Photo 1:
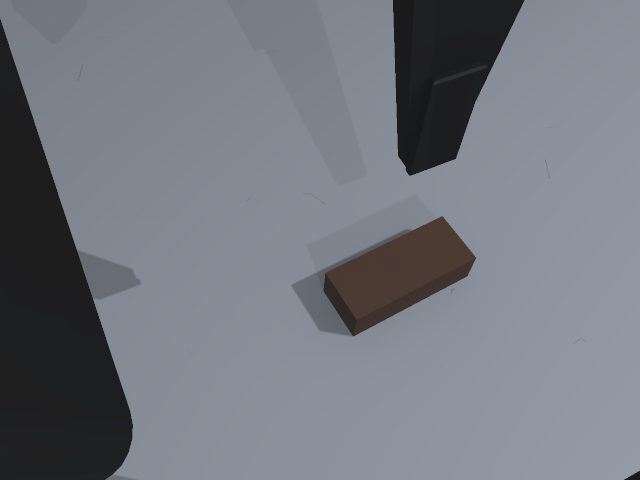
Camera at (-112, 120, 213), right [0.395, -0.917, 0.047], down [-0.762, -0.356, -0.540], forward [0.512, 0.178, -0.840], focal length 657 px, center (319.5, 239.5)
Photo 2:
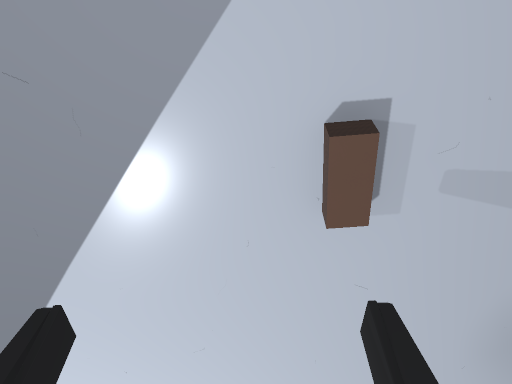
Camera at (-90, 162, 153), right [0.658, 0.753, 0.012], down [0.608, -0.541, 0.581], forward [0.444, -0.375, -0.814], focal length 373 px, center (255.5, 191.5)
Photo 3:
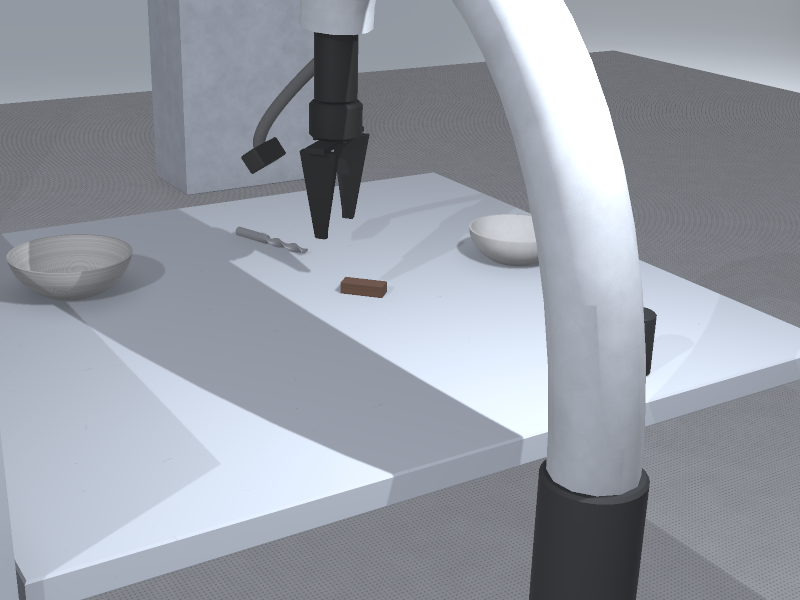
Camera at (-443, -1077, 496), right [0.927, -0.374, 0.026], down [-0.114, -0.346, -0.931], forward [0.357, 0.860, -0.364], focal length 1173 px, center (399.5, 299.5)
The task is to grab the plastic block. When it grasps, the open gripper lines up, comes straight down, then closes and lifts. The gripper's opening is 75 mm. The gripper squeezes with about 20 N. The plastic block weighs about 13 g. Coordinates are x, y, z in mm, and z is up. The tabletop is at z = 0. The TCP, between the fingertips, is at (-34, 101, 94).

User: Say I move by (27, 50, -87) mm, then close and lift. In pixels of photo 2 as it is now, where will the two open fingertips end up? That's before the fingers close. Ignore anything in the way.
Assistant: (271, 126) and (446, 123)

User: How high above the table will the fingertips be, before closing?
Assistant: 7 mm

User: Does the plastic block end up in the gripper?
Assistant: Yes.

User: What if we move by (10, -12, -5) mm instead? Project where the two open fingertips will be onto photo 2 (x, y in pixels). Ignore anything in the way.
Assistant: (84, 338) and (343, 334)

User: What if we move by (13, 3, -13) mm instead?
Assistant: (132, 299) and (385, 295)

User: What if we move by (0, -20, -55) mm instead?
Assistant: (96, 221) and (286, 218)

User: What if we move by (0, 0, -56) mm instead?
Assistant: (128, 192) and (326, 189)
